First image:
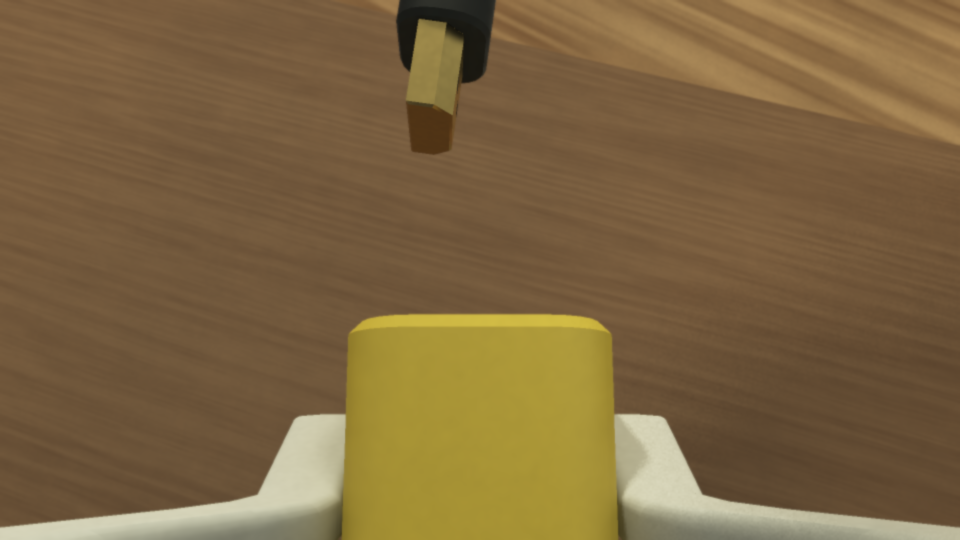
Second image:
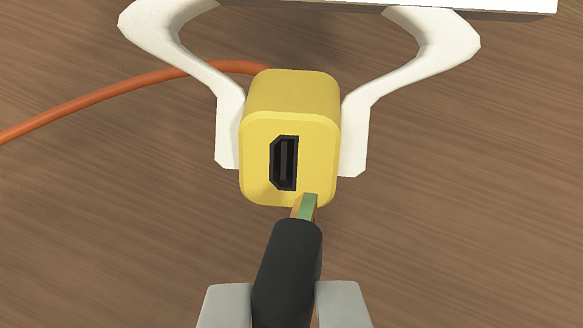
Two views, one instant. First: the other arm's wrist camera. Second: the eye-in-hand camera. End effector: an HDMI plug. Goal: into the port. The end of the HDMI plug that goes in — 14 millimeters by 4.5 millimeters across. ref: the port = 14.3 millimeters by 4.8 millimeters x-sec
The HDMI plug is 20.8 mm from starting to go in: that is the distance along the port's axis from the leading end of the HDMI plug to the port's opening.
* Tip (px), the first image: (430, 132)
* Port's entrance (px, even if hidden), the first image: (491, 335)
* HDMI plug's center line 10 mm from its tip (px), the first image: (443, 43)
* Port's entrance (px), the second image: (283, 163)
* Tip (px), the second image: (306, 218)
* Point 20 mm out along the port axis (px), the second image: (275, 219)
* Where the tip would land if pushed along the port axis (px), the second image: (309, 160)
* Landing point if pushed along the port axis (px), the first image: (427, 333)
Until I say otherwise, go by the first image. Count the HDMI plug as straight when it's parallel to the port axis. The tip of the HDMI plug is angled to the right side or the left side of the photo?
It is angled to the left side.
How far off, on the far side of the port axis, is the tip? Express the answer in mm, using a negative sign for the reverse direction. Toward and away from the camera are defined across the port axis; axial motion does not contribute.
-1
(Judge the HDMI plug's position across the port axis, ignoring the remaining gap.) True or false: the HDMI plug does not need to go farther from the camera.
False
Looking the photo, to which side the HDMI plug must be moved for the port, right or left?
Right
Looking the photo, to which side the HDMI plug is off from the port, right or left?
Left
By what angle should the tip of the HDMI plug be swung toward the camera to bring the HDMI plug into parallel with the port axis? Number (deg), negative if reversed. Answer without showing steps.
+1
